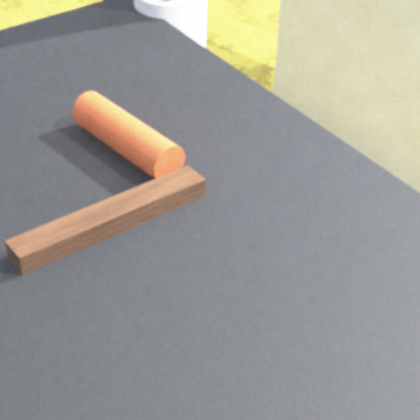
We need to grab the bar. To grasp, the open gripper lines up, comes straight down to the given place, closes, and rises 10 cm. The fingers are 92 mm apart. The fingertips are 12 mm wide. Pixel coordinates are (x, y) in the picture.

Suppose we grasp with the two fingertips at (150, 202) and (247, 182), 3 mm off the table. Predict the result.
A finger hits the bar on the way in.
